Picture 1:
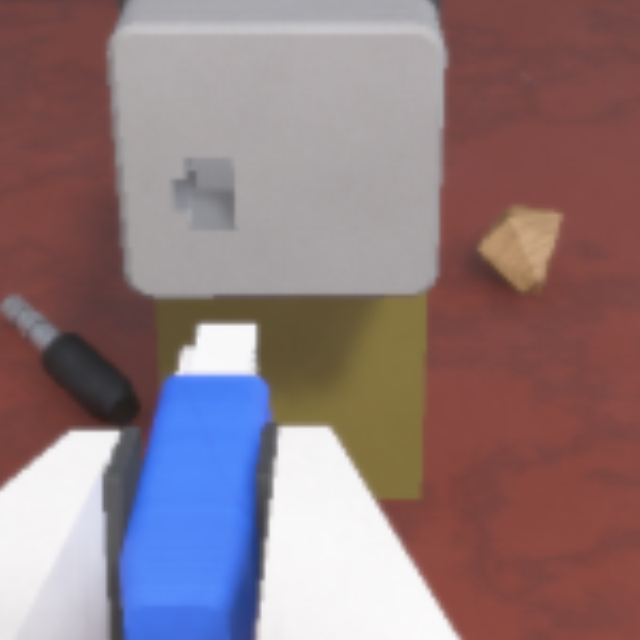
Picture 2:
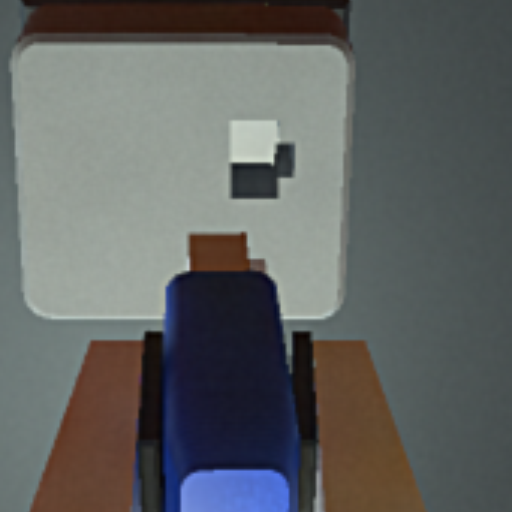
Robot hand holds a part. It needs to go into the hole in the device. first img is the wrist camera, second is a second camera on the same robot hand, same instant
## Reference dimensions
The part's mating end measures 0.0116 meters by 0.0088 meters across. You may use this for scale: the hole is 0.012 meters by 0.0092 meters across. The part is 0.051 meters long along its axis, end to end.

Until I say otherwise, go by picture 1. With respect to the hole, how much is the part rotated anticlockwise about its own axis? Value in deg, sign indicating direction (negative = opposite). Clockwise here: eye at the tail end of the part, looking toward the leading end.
+1
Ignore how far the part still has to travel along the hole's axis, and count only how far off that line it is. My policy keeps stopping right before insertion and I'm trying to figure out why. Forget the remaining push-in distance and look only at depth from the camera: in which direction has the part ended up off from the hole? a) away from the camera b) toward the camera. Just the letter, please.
a
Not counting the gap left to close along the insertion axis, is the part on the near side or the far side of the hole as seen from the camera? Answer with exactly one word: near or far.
far
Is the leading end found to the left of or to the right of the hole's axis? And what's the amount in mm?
5.8 mm right
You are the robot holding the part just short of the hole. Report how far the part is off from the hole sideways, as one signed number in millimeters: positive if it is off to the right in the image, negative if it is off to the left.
+5.8 mm
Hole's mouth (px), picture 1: [210, 195]
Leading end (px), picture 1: [230, 364]
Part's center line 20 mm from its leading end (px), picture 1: [213, 459]
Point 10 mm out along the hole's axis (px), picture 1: [205, 224]
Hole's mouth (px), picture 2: [254, 160]
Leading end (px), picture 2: [217, 278]
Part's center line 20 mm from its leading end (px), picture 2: [222, 360]
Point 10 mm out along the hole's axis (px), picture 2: [256, 185]
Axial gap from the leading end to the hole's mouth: 44.9 mm
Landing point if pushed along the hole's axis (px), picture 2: [216, 146]
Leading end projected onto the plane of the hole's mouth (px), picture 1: [248, 207]
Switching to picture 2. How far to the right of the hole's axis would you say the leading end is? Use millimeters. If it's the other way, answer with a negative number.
-5.4
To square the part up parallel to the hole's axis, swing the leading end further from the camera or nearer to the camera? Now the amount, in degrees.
1 deg further
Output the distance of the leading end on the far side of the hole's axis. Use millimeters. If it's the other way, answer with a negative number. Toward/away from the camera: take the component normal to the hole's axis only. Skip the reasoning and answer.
-2.3
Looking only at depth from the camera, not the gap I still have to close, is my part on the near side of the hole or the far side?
It's on the near side.
